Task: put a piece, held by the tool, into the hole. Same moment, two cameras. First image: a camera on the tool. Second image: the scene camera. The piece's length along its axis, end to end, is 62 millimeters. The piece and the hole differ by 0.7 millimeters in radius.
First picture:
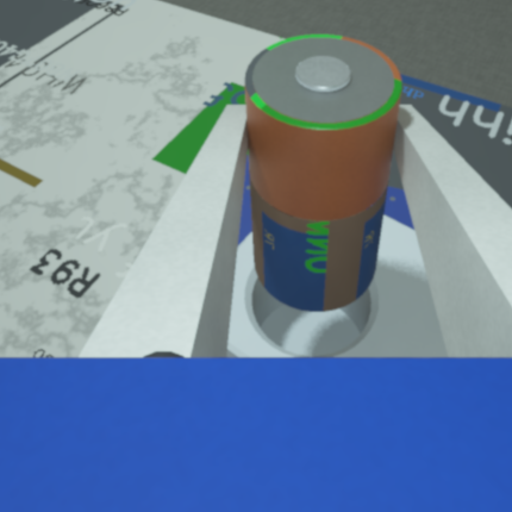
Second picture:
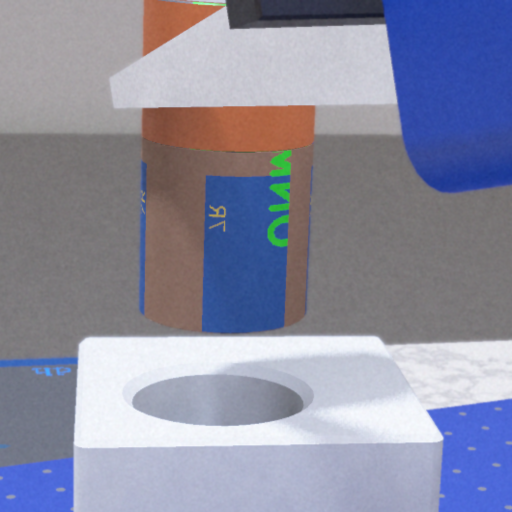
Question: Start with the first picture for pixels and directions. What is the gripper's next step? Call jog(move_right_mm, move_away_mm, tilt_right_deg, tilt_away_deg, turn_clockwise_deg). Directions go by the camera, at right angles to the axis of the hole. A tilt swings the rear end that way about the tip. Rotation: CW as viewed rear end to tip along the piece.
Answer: jog(-0.5, 0.1, 0, 0, 0)
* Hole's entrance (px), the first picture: [311, 293]
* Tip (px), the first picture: [314, 256]
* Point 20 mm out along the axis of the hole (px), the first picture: [313, 249]
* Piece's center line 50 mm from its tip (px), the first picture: [321, 115]
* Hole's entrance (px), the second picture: [218, 392]
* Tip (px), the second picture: [223, 310]
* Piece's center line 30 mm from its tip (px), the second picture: [227, 160]
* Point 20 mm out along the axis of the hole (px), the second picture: [221, 296]
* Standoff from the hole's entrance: 17.0 mm
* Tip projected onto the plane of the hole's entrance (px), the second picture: [220, 391]
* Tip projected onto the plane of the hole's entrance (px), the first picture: [313, 293]
